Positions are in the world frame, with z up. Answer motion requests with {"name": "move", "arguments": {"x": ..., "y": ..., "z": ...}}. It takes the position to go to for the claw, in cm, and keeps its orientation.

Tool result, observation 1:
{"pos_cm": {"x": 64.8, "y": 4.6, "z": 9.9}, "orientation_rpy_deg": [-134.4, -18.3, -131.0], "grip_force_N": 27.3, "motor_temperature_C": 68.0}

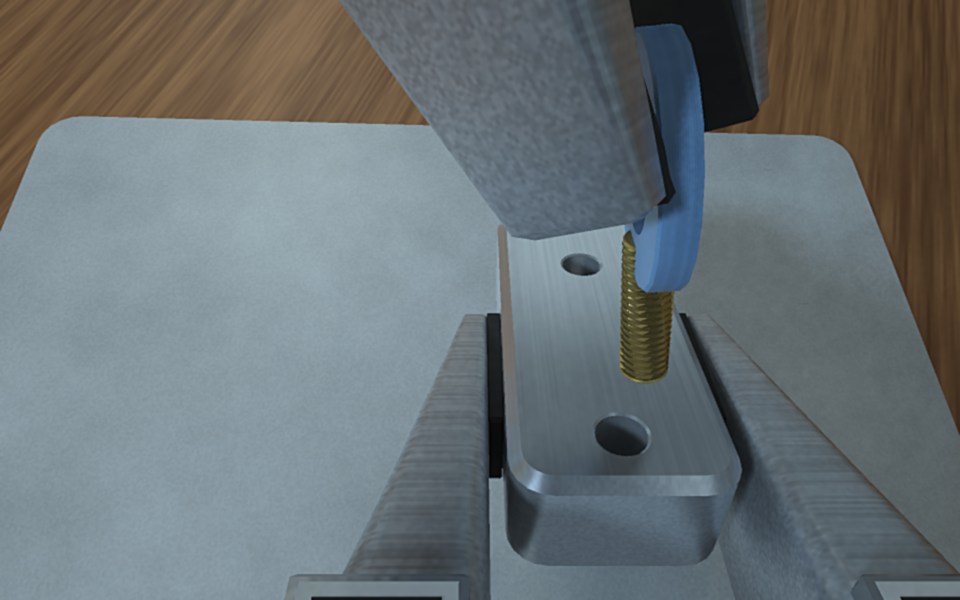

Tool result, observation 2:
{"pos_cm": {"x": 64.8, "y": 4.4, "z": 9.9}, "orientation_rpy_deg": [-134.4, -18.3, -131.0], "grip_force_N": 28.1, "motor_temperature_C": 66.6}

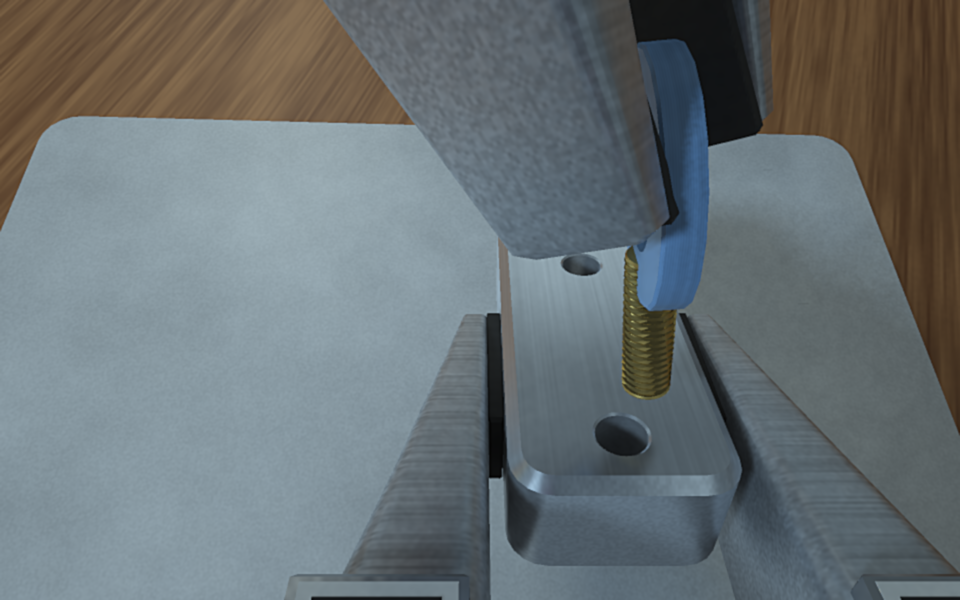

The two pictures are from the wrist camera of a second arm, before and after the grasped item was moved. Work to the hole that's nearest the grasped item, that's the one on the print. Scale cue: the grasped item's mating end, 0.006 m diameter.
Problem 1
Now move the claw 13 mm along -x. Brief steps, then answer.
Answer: Now at {"x": 64.8, "y": 4.4, "z": 9.9}
Move by {"x": -1.3, "y": 0.0, "z": 0.0}
x: 64.8 - 1.3 = 63.5
y: 4.4 + 0.0 = 4.4
z: 9.9 + 0.0 = 9.9
=> {"name": "move", "arguments": {"x": 63.5, "y": 4.4, "z": 9.9}}

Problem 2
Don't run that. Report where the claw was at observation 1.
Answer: {"x": 64.8, "y": 4.6, "z": 9.9}
